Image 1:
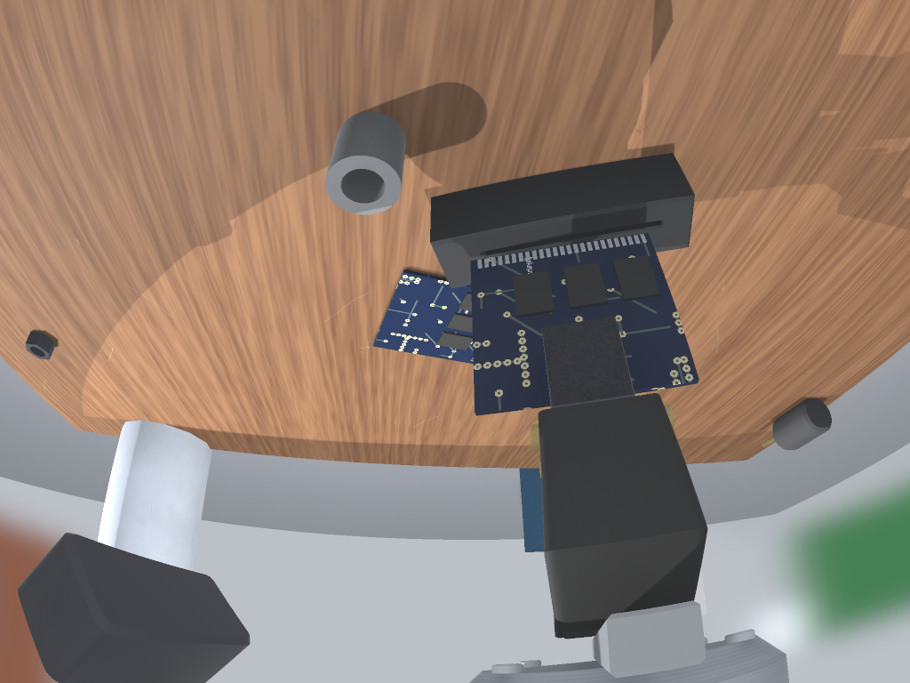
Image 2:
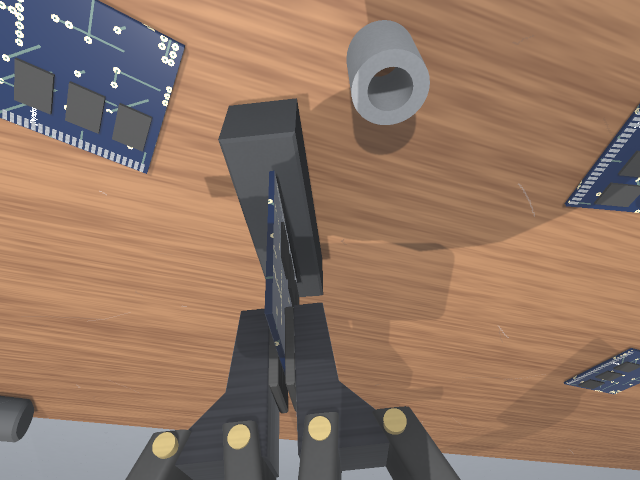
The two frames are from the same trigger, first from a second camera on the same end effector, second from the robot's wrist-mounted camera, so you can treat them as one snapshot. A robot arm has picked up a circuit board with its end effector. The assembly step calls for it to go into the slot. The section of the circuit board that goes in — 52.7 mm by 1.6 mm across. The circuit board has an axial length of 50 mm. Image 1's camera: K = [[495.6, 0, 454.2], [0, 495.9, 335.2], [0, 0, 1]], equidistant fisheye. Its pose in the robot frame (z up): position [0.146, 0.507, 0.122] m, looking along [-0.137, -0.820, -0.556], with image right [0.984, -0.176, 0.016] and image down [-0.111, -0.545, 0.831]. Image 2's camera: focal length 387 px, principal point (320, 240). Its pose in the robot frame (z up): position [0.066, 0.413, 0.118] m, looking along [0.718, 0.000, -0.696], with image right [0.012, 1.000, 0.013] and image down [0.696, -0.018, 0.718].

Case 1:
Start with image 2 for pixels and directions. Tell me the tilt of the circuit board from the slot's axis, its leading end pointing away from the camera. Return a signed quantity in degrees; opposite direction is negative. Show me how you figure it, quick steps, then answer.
If it were straight, the circuit board would be seen about 45° from end-on
It's seen about 44° from end-on
Its tail end leans 45 - 44 = 1° toward the camera, so its leading end points away from the camera
Answer: +1

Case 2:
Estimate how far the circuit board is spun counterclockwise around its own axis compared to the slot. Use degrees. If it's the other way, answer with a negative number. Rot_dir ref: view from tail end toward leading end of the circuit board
-2

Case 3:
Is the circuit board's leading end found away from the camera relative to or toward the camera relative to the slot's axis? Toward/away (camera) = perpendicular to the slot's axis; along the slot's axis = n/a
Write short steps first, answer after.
Image 2: leading end at (284, 233), slot at (288, 238)
Image 1: leading end at (560, 247), slot at (574, 238)
Let g be the gap along the axis, d the offset away from image 2's camera, and s the offset to the right in image 2
s ≈ -1.3 mm
In image 2 it looks -1.5 mm out along the axis: 0.72 g + 0.7 d = -1.5
In image 1 it looks -4.8 mm across the axis (right is positive): 0.96 d + 0.29 s = -4.8
Solving: g = 2.4 mm, d = -4.6 mm
Answer: toward

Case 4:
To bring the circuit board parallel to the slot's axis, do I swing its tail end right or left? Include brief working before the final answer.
Leading end at (284, 233)
20 mm back along its center line: (285, 279)
If it were straight, that would be at (281, 279)
The difference has a component of 3.8 px right
At about 3.26 px/mm, that's 3.8 / 3.26 = 1.2 mm
Its tail end leans asin(1.2 / 20) = 3° that way, so its leading end points left
Answer: left
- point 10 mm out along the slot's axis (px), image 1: (580, 263)
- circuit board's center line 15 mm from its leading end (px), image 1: (567, 285)
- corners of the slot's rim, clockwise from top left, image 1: (486, 252), (661, 221), (660, 226), (487, 256)
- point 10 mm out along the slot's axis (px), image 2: (286, 259)
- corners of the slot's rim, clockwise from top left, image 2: (270, 179), (277, 178), (301, 283), (296, 283)
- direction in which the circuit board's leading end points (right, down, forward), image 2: [-0.07, -0.71, 0.70]
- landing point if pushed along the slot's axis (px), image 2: (285, 228)
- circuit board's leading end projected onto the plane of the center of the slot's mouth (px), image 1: (558, 241)

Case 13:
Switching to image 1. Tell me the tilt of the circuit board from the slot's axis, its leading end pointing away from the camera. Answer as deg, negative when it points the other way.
+3
